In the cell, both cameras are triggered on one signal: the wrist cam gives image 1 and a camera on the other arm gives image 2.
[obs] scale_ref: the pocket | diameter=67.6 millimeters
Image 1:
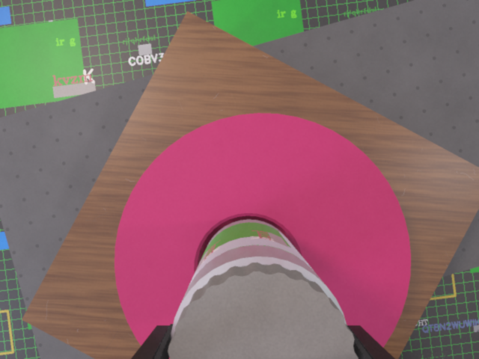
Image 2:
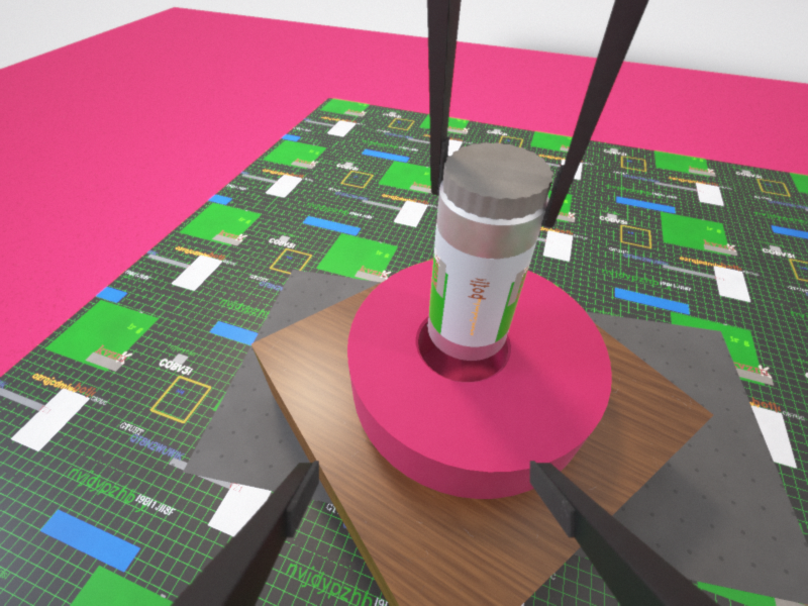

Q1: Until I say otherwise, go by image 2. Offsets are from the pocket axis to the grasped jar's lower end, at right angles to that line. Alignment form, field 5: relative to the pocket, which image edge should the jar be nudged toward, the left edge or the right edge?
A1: Left edge
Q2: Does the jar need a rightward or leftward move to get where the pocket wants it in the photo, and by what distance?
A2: Leftward, 1 mm
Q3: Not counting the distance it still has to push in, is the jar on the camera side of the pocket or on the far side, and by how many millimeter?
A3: On the far side, 4 mm.
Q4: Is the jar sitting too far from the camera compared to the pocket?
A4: Yes
